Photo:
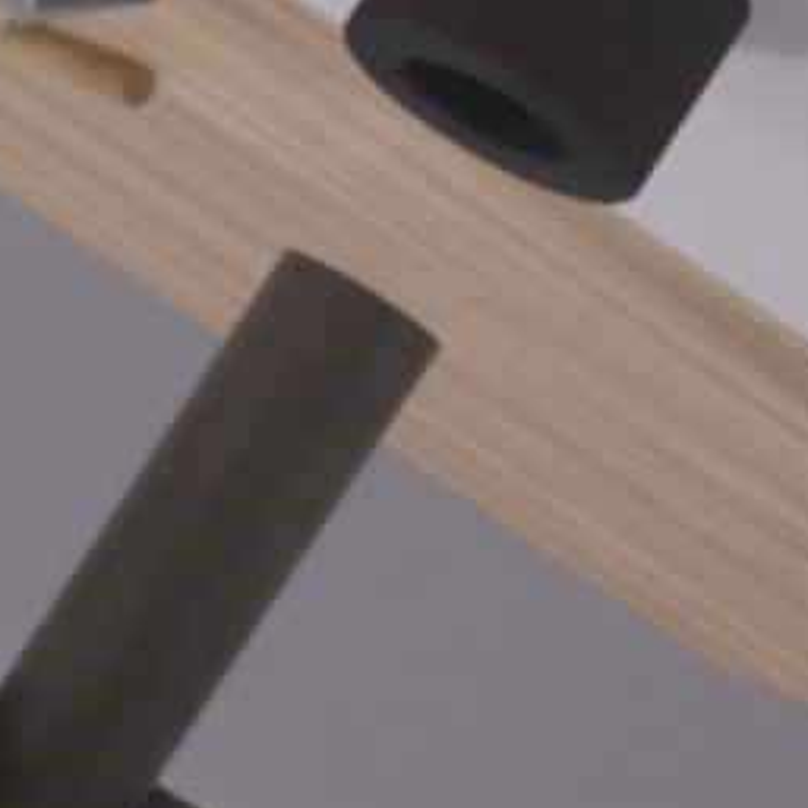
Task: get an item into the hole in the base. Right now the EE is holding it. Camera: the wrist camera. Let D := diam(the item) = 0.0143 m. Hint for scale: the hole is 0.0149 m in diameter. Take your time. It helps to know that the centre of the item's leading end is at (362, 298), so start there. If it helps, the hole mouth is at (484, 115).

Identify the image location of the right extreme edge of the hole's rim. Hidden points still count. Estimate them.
(567, 164)

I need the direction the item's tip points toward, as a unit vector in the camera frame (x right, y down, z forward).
[0.55, -0.84, -0.01]

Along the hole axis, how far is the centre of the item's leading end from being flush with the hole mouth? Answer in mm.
17.6 mm

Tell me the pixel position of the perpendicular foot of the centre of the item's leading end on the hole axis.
(364, 302)

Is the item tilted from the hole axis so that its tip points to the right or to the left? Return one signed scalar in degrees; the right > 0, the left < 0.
1

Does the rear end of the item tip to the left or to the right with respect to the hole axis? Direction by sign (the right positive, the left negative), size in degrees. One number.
-1

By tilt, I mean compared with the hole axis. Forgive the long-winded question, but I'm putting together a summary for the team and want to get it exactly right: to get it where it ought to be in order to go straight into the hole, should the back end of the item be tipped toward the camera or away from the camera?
Toward

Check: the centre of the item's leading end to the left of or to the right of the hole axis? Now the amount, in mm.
left, 0.3 mm
